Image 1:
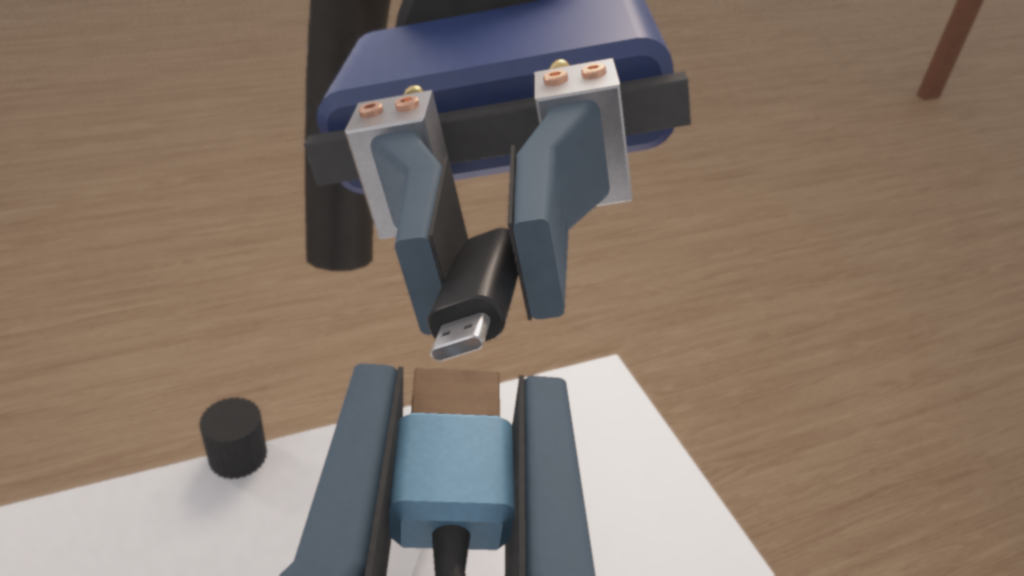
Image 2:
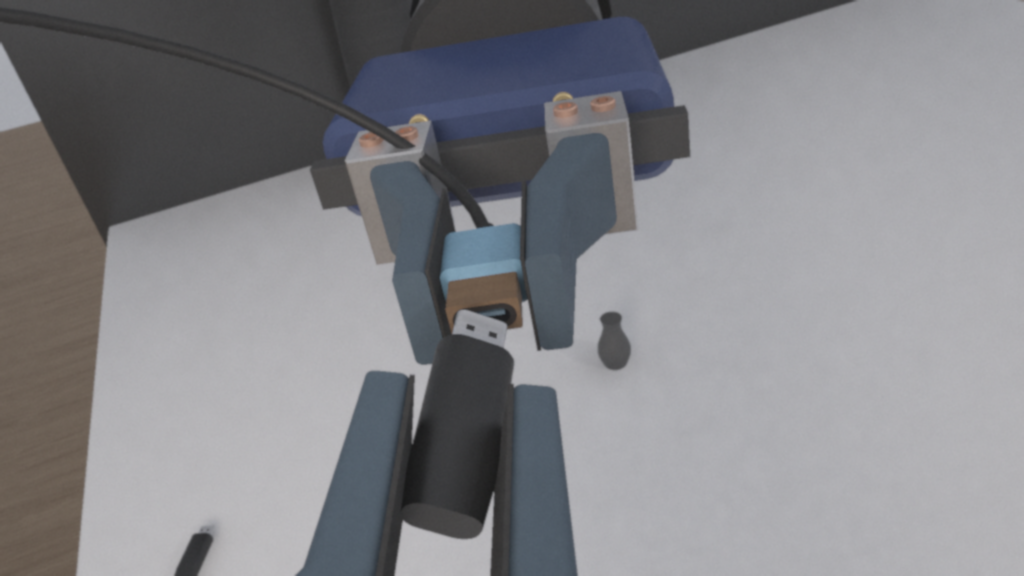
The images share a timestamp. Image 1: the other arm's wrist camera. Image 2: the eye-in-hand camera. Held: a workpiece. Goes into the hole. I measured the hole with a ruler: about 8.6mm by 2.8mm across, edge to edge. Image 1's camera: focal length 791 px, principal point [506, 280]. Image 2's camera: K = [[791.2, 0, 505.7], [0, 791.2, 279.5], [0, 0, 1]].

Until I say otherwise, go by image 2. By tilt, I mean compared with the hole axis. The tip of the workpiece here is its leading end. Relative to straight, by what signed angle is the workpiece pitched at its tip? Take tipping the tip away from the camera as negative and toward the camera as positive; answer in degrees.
+14°
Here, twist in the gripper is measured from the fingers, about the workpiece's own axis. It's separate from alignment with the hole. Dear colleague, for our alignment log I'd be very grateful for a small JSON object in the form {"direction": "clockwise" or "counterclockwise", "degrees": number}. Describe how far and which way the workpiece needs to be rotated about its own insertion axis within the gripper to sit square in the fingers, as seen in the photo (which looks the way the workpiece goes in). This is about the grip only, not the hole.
{"direction": "counterclockwise", "degrees": 14}
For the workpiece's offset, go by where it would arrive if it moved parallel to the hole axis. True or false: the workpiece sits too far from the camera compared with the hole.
False
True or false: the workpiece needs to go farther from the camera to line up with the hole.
True
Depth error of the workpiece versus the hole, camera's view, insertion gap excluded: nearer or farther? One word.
nearer
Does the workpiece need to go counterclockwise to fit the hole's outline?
Yes
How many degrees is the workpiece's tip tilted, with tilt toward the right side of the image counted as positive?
7°
